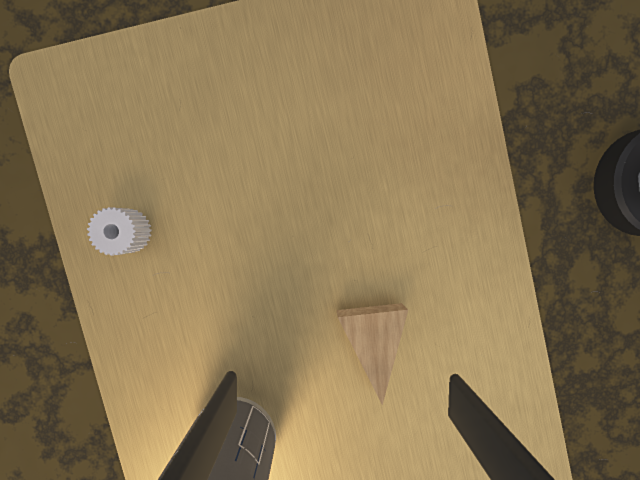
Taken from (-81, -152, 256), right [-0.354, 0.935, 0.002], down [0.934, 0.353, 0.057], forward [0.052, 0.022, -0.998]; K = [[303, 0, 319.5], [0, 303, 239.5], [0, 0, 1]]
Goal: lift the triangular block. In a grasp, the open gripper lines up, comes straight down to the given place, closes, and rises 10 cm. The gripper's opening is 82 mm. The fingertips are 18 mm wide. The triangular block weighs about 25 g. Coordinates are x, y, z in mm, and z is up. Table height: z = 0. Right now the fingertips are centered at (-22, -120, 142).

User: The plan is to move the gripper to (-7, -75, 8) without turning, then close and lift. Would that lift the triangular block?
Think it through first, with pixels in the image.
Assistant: Open fingertips: (324, 338) and (422, 339)
Their height above the table: 8 mm
Way in: clear.
The fingers overlap it by 12 mm from their tips.
Width at the pads: 43 mm
Once gripped, the pads press on it about 20° from head-on.
Weight: about 25 g
Center of mass: (374, 339), 1 mm horizontally from the middle of where it's gripped
The pads can hold that.
Answer: Yes

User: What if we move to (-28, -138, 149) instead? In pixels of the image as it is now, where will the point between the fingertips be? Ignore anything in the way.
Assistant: (302, 374)

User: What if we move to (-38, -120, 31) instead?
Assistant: (338, 291)

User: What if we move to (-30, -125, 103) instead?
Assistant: (334, 334)

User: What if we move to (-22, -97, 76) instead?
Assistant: (369, 345)
